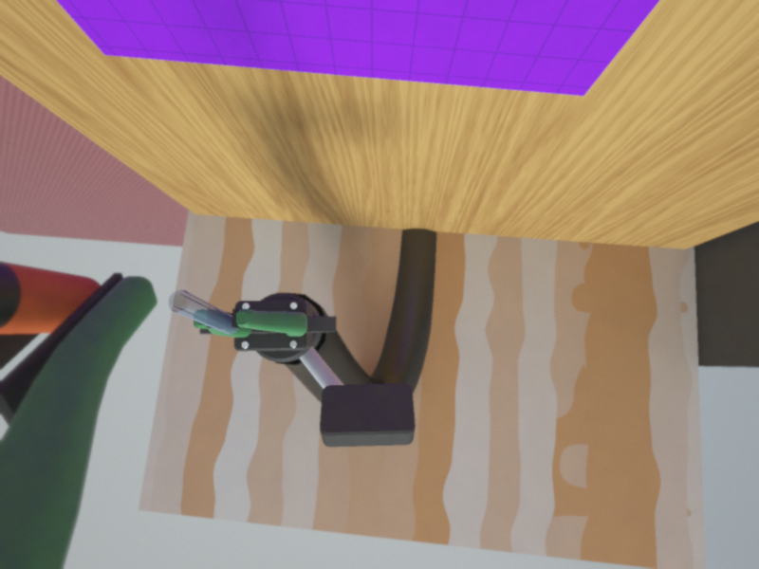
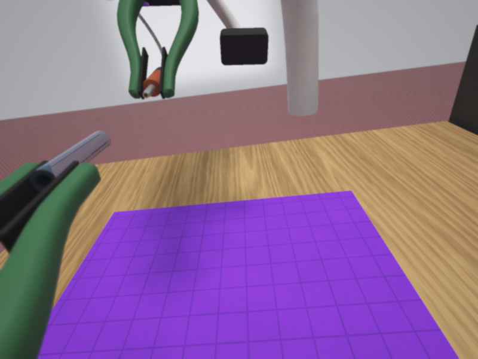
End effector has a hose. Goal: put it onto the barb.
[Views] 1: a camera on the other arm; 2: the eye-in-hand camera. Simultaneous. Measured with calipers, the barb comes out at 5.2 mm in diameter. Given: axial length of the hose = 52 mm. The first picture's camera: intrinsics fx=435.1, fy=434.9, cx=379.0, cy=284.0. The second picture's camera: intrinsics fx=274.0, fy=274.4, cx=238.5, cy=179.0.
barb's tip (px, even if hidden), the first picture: (121, 307)
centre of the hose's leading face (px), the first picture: (179, 300)
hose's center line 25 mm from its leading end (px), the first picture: (207, 314)
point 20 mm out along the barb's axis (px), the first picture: (159, 310)
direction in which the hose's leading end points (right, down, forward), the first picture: [-0.06, -0.28, -0.96]
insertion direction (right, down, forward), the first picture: [0.00, -0.10, -0.99]
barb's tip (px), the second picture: (145, 95)
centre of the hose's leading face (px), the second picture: (101, 139)
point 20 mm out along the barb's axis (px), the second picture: (136, 105)
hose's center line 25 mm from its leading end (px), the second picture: (79, 155)
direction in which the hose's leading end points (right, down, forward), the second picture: [-0.07, -0.41, 0.91]
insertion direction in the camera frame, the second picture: [-0.01, -0.57, 0.82]
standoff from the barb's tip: 54 mm
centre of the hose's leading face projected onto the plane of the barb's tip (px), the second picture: (133, 103)
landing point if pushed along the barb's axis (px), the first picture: (87, 288)
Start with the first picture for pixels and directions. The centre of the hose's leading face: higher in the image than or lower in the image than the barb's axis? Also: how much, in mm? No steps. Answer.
4 mm higher
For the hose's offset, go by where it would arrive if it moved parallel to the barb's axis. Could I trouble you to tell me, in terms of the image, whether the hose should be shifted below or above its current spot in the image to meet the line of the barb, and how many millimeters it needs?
Below, 4 mm
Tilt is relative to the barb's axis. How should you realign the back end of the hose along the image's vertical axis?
Tilt it up
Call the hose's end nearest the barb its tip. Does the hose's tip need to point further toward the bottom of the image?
Yes
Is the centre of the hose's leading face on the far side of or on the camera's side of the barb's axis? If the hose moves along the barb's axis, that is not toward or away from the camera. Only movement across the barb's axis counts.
far side
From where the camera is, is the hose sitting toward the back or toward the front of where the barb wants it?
back
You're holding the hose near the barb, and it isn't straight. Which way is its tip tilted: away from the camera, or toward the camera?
away
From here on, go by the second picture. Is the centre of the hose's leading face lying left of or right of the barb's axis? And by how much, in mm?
9 mm left
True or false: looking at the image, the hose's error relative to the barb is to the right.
False
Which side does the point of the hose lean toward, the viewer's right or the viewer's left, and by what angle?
The viewer's left, 3°
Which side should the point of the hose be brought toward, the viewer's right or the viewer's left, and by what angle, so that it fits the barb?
The viewer's right, 3°
